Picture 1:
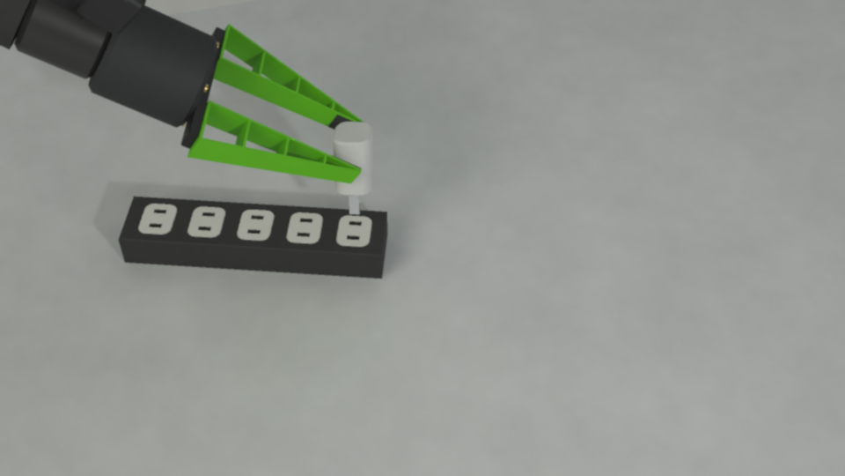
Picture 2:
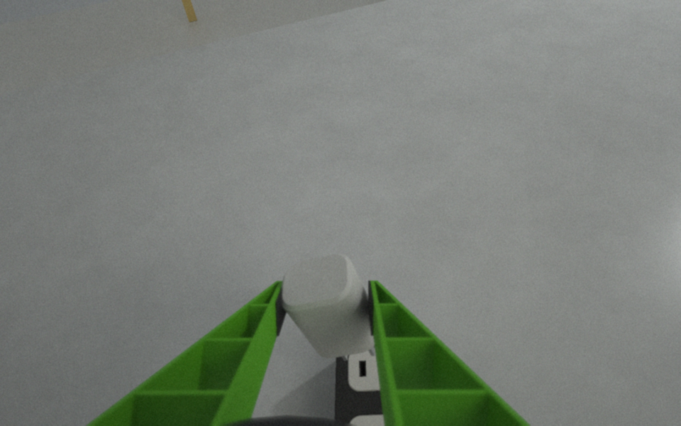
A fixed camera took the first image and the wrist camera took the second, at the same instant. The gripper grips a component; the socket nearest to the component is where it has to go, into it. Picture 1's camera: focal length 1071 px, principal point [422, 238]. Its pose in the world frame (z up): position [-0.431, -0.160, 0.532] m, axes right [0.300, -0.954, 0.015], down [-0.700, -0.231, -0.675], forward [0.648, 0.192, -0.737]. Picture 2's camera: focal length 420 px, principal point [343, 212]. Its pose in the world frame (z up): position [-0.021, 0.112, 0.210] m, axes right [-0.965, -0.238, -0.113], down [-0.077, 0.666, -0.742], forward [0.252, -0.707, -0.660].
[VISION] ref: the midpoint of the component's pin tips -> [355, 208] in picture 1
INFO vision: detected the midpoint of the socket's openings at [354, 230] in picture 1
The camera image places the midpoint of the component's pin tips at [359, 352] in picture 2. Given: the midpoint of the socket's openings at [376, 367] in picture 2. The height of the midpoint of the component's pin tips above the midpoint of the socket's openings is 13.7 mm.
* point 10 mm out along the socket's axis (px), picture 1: [353, 219]
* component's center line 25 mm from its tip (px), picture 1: [354, 175]
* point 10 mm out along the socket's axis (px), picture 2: [374, 357]
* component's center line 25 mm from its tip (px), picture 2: [341, 323]
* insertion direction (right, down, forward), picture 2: [0.11, 0.74, 0.66]
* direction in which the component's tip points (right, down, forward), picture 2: [0.32, 0.69, 0.65]
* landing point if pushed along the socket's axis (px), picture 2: [362, 367]
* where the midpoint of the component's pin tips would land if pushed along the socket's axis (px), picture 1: [356, 223]
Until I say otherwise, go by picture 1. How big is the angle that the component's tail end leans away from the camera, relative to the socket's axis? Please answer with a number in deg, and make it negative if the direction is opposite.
12.0
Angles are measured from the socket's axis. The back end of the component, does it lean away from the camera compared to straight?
Yes
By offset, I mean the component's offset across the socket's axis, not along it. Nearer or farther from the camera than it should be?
farther
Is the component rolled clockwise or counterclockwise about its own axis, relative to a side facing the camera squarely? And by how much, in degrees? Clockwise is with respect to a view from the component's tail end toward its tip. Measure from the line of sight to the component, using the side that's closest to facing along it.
7.8° clockwise
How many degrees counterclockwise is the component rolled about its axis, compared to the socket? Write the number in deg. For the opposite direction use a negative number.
0.3
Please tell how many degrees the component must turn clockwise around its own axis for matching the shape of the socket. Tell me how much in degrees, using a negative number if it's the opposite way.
0.3
